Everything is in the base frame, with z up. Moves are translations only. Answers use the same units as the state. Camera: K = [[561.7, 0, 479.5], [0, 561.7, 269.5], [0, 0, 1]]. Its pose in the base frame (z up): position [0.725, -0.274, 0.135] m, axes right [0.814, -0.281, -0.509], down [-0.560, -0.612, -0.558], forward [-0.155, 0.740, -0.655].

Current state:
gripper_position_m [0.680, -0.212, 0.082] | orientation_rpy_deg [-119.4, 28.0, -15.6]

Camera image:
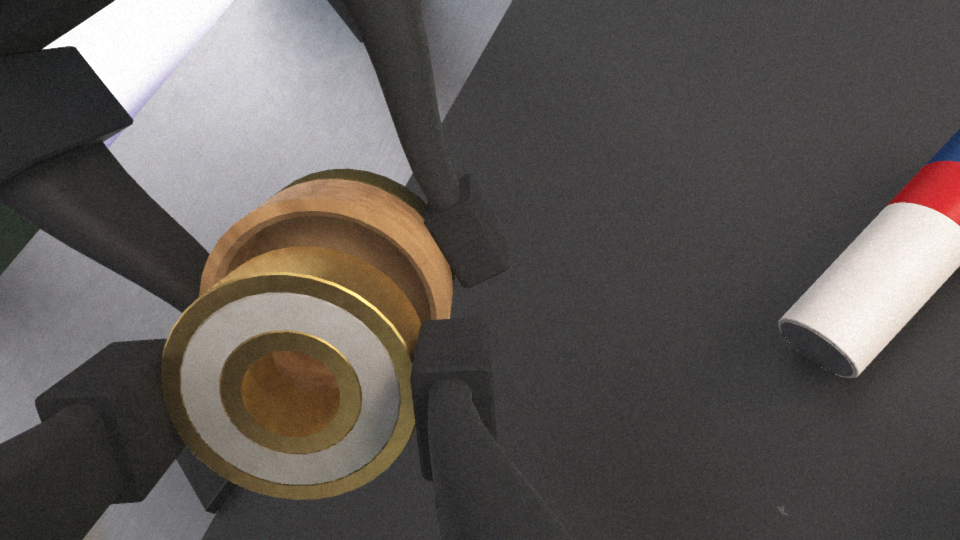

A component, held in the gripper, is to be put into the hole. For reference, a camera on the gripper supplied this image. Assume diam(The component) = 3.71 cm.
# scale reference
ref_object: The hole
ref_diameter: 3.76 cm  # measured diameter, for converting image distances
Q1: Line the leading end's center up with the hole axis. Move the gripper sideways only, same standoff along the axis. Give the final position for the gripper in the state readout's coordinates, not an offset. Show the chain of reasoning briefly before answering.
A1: Now at [0.680, -0.212, 0.082]
Move by [0.001, 0.001, 0.002]
x: 0.680 + 0.001 = 0.681
y: -0.212 + 0.001 = -0.211
z: 0.082 + 0.002 = 0.084
So: [0.681, -0.211, 0.084]
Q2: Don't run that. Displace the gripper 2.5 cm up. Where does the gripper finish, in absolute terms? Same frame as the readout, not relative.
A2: [0.680, -0.212, 0.107]
